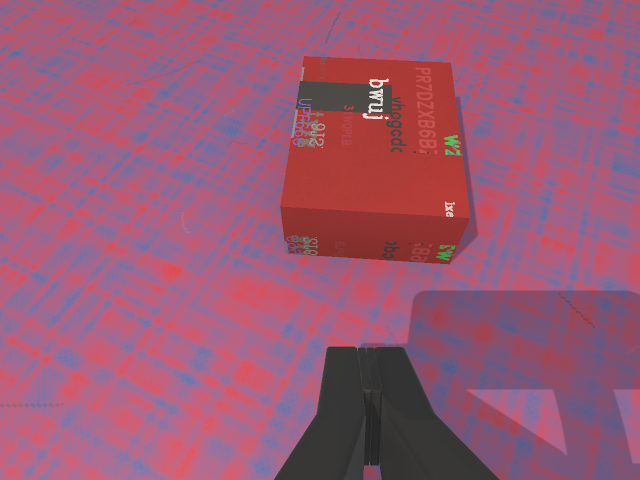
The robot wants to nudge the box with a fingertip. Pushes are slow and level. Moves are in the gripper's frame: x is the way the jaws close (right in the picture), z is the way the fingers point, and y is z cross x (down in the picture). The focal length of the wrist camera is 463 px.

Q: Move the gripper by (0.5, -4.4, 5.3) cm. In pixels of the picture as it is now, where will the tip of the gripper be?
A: (371, 170)

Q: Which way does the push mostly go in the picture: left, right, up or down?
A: up

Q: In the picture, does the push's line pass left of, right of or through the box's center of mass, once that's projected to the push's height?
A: Through it

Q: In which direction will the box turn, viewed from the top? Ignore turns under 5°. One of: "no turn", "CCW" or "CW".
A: no turn

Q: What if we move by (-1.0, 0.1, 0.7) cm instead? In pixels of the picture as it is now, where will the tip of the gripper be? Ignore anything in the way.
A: (324, 369)

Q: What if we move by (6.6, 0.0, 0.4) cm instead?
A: (627, 374)
